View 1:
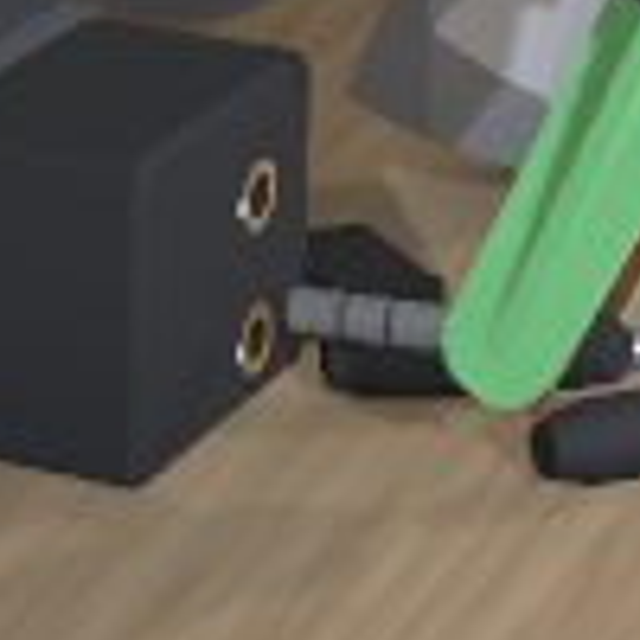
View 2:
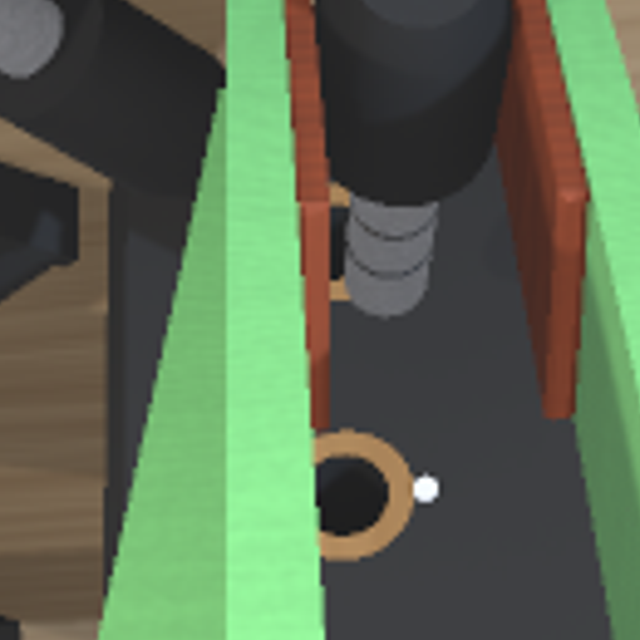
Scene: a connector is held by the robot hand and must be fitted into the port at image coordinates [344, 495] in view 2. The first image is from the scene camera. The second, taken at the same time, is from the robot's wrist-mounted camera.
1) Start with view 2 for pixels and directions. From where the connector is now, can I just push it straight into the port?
No. Swing the connector's back end 4° to the left and 6° away from the viewer, pivoting on its tip. Move the connector 5.3 mm to the left and 14.3 mm toward the viewer. Then slide it straight in.
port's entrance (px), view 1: [259, 195]
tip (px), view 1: [291, 308]
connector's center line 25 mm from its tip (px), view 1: [446, 329]
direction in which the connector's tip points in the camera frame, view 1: [-0.85, -0.09, 0.52]
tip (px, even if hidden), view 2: [384, 282]
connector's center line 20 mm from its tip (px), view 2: [396, 180]
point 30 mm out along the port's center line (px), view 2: [317, 333]
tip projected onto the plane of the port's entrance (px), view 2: [389, 323]
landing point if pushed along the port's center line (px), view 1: [245, 299]

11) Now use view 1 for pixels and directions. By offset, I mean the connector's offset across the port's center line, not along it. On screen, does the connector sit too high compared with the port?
No

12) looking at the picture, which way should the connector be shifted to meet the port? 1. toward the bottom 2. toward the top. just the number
2

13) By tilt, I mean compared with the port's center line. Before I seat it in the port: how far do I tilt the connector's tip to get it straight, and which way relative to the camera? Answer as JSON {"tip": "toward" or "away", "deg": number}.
{"tip": "toward", "deg": 7}

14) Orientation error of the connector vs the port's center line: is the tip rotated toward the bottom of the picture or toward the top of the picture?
down

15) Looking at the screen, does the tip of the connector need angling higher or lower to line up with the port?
Higher
